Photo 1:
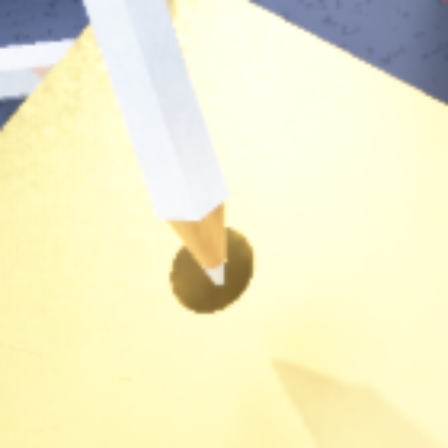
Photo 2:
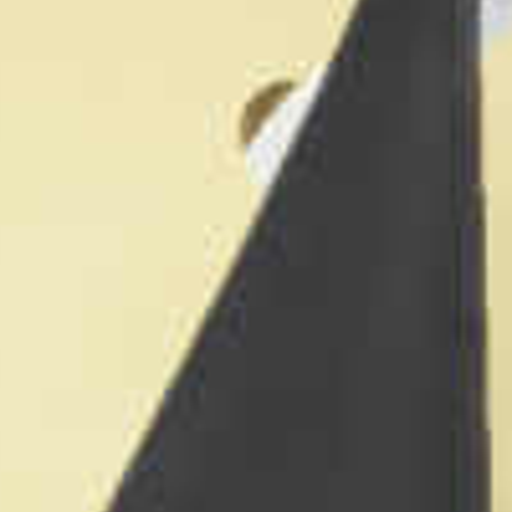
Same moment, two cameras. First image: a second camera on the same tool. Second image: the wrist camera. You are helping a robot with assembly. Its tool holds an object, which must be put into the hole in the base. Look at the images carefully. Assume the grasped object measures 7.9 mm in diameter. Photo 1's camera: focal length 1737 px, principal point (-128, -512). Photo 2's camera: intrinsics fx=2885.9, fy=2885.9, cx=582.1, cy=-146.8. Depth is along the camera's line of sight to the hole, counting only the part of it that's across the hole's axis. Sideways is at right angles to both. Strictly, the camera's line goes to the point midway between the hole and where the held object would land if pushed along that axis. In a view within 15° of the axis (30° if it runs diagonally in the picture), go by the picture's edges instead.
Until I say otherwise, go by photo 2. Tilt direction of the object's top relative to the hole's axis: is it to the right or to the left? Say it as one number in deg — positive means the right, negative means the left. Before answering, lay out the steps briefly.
Leading end at (265, 183)
10 mm back along its center line: (291, 158)
If it were straight, that would be at (251, 169)
The difference has a component of 39.5 px to the right
At about 12.01 px/mm, that's 39.5 / 12.01 = 3.3 mm
Its top leans asin(3.3 / 10) = 19° that way, so its leading end points to the left
=> 19
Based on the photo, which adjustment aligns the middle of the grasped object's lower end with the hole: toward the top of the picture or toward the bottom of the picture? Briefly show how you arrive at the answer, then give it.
Leading end at (265, 183), hole at (288, 129)
Gap along the axis ≈ 4.8 mm
Pushed straight in, it lands at (271, 190)
Its miss has a component of 60.9 px toward the bottom of the picture
Scale that way ≈ 11.31 px/mm
Offset = 60.9 / 11.31 = 5.4 mm
=> Up
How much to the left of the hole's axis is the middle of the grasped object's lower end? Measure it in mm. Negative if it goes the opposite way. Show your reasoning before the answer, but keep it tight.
Leading end at (265, 183), hole at (288, 129)
Gap along the axis ≈ 4.8 mm
Pushed straight in, it lands at (271, 190)
Its miss has a component of 15.9 px to the left
Scale that way ≈ 11.33 px/mm
Offset = 15.9 / 11.33 = 1.4 mm
=> 1.4
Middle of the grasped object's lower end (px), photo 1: (219, 281)
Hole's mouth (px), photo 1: (212, 269)
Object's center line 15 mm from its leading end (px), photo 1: (173, 144)
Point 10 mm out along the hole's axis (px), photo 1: (165, 210)
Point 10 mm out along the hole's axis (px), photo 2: (276, 113)
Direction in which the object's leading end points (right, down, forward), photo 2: [-0.32, 0.31, 0.89]
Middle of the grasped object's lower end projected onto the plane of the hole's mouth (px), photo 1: (242, 309)
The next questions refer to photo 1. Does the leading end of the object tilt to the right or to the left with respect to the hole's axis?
Left
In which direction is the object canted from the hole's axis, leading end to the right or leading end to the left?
Left
